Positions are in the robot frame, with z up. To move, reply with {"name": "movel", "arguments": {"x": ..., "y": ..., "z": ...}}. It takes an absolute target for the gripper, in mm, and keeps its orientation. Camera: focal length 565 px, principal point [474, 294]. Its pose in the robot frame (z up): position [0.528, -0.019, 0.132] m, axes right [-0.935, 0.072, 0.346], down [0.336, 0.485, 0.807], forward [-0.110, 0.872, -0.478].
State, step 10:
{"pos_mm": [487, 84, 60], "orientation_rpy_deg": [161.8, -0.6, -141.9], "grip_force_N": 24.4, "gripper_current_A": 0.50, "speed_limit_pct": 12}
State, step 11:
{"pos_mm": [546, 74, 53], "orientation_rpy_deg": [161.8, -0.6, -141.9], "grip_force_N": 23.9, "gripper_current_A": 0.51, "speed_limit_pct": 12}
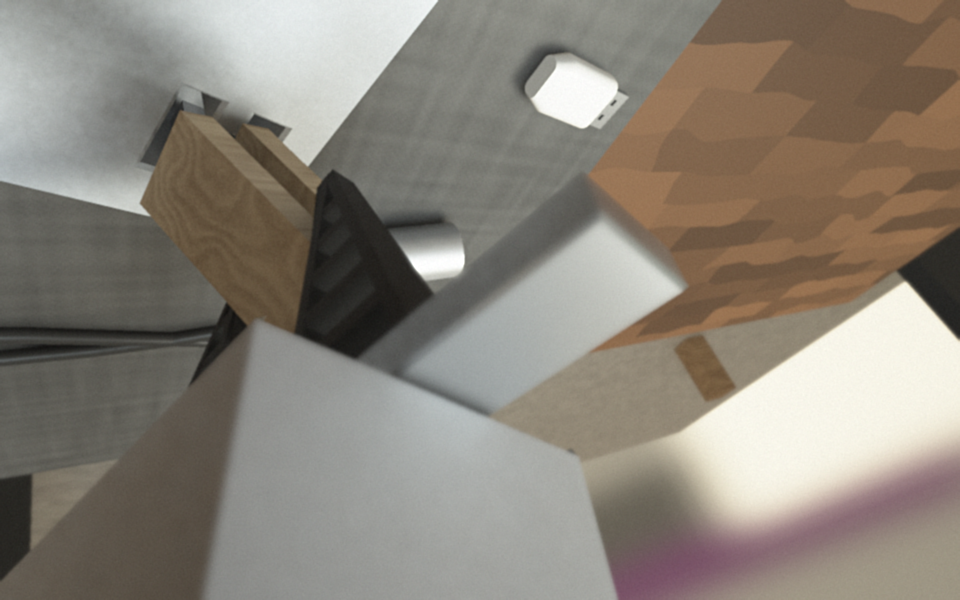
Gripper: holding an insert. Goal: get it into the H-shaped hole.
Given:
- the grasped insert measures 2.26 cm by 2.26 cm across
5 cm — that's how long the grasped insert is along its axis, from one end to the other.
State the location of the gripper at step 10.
[487, 84, 60]
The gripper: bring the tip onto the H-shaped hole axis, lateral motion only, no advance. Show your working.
Now at [546, 74, 53]
Move by [-2, 2, 0]
x: 546 - 2 = 544
y: 74 + 2 = 76
z: 53 + 0 = 53
So: {"name": "movel", "arguments": {"x": 544, "y": 76, "z": 53}}
